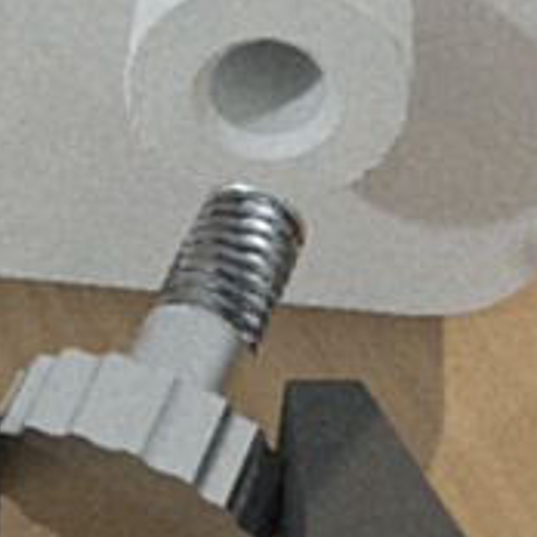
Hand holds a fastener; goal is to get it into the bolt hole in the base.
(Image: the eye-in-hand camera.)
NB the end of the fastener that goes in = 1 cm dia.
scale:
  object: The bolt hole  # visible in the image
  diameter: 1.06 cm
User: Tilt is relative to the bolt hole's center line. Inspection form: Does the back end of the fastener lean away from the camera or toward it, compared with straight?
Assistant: The back end leans 7° away from the camera.

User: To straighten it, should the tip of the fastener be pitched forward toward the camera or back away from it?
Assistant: The tip should be pitched back away from the camera.

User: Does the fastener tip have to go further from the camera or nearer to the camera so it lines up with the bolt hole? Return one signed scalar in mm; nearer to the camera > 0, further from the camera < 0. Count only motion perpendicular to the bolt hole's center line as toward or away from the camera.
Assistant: 5.3

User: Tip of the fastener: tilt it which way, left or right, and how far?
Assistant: 16° to the left

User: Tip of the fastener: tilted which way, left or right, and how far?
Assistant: 16° to the right

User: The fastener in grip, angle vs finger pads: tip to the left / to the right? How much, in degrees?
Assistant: Right, 23 degrees
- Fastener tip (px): [256, 218]
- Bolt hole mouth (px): [266, 101]
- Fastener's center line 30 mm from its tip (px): [123, 505]
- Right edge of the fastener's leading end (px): [307, 234]
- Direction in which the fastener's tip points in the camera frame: [0.37, -0.83, 0.41]
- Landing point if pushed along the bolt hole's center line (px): [263, 146]
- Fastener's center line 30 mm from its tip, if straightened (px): [228, 507]
